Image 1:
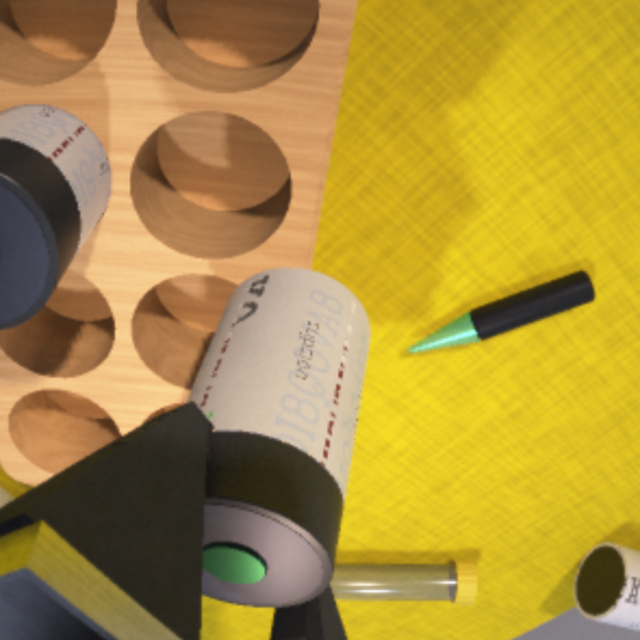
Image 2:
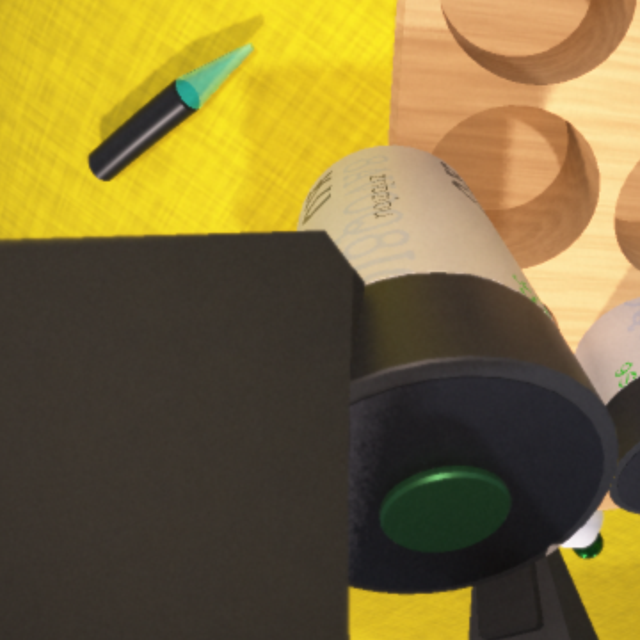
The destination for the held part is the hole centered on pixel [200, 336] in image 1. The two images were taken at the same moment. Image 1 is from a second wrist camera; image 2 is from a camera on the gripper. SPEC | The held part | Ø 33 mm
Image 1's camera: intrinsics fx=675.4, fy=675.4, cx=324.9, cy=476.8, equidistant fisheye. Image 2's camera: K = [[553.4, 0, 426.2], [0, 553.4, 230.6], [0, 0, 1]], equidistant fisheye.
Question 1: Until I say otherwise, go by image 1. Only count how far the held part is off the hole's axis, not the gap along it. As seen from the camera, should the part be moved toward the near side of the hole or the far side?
far
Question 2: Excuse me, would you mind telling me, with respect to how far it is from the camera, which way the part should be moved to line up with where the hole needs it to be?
Farther from the camera
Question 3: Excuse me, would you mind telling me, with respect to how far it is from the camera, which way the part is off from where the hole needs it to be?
Too near the camera
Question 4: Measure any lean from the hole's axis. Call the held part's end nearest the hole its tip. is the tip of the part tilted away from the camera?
no
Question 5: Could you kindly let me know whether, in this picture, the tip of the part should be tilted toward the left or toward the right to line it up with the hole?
The tip should be tilted toward the left.
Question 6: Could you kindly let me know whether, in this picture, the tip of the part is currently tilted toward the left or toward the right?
The tip is tilted toward the right.
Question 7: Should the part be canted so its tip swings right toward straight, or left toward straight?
Left
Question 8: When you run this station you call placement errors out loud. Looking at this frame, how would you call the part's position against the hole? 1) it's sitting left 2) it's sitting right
2
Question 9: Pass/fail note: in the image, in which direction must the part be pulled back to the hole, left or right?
Left
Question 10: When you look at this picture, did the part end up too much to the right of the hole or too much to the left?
right
